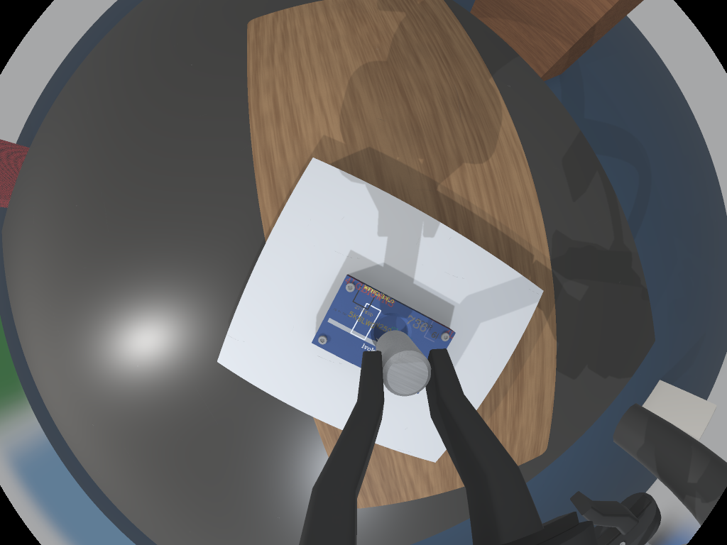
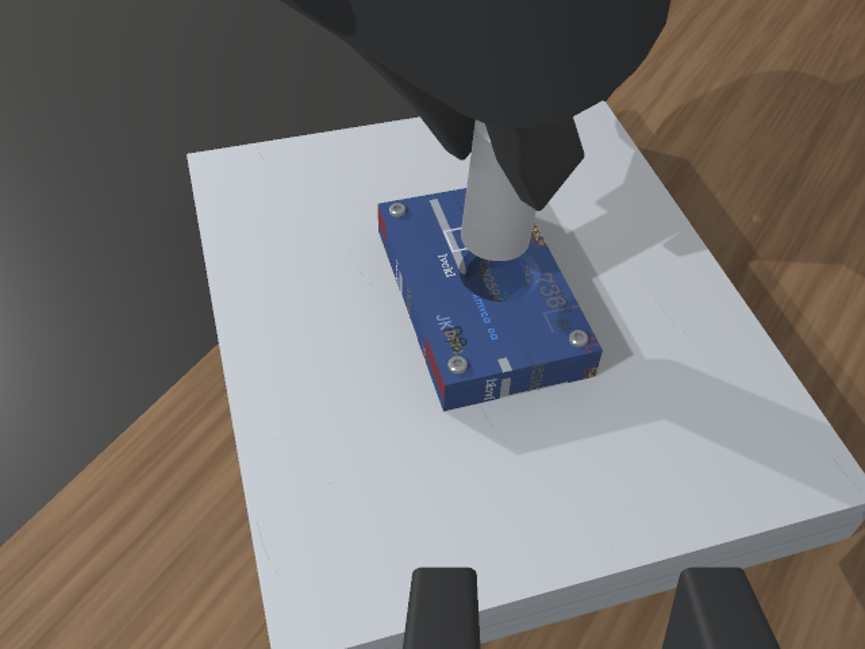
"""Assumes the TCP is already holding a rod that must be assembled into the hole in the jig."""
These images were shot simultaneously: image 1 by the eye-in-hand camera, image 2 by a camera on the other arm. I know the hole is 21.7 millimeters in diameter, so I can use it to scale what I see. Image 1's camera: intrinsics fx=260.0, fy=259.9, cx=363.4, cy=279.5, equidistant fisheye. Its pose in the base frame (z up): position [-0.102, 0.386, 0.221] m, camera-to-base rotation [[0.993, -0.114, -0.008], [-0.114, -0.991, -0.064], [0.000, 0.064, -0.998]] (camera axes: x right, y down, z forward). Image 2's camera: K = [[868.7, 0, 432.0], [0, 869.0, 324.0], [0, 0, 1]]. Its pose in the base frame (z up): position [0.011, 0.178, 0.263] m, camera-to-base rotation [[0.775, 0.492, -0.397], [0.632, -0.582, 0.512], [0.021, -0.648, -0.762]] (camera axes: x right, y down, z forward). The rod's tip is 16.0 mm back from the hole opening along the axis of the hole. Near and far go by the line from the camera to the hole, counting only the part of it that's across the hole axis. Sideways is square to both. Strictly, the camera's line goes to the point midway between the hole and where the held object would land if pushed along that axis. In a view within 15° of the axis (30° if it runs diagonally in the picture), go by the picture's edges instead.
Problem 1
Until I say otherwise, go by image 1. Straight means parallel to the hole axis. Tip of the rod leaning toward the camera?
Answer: No

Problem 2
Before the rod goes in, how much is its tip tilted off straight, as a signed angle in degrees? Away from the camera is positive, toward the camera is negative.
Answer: +2°

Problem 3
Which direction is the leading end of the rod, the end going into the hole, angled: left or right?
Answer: left

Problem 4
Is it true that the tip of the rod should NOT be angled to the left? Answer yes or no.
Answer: yes

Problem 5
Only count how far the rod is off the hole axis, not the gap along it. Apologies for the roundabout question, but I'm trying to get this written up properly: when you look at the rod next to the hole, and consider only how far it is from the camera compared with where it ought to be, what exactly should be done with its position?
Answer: Move it closer to the camera
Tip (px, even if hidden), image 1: [393, 347]
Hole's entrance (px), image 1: [391, 333]
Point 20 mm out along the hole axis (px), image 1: [395, 342]
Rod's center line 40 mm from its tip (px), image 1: [406, 372]
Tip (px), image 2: [494, 241]
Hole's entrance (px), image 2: [499, 271]
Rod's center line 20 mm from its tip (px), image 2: [503, 189]
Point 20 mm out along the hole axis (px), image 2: [505, 225]
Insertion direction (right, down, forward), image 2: [-0.02, 0.65, 0.76]
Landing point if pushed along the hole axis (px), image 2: [490, 278]
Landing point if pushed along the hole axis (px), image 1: [390, 339]

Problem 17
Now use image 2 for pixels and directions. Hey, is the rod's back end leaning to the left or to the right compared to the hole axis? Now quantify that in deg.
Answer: Right, 3 degrees

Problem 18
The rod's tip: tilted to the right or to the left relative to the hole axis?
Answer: Left
